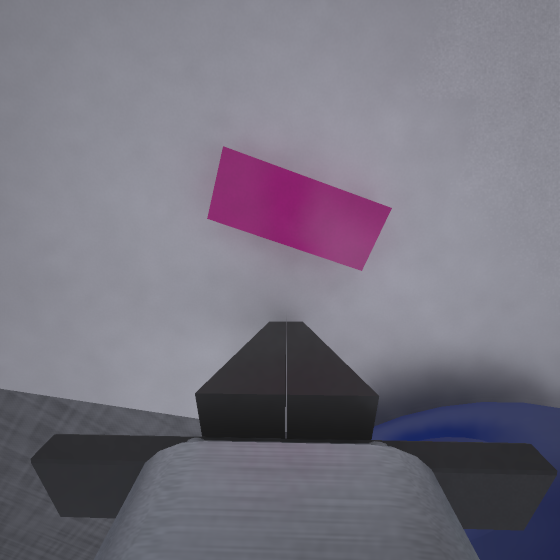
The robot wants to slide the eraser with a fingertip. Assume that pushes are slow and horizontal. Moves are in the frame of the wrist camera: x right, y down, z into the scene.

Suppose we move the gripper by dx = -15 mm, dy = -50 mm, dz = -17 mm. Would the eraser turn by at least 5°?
Yes.

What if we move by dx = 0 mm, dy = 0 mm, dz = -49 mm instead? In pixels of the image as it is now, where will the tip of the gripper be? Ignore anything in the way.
[291, 376]
